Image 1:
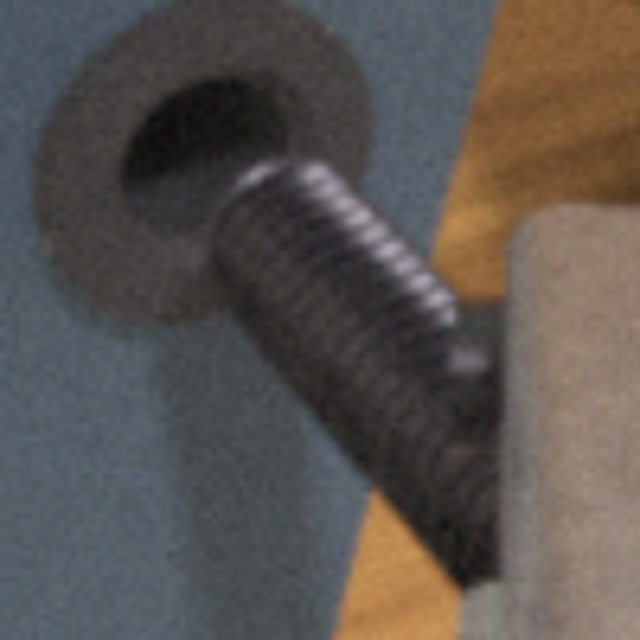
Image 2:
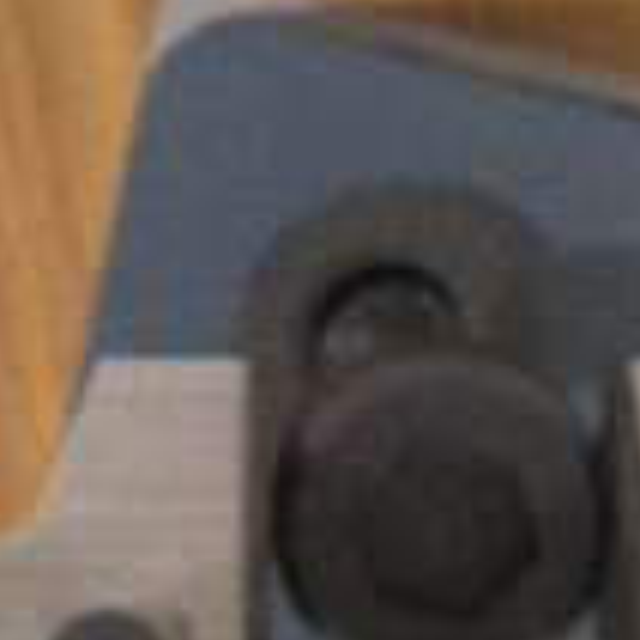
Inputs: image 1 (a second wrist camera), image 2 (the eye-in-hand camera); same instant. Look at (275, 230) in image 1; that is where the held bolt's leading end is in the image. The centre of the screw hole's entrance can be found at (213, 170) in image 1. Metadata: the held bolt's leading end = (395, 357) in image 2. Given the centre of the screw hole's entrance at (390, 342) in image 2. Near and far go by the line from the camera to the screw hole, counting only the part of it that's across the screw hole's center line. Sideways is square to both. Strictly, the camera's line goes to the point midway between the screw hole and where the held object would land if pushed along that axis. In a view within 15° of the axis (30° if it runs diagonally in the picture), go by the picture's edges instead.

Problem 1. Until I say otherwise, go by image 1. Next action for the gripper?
It's lined up and straight, so push it straight in.
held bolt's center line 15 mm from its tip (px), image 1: (407, 379)
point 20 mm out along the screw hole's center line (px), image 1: (379, 358)
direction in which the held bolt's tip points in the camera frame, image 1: [-0.52, -0.58, 0.63]
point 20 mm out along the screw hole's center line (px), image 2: (408, 404)
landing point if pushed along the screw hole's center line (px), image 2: (389, 337)
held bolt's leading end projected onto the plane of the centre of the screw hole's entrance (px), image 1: (219, 167)
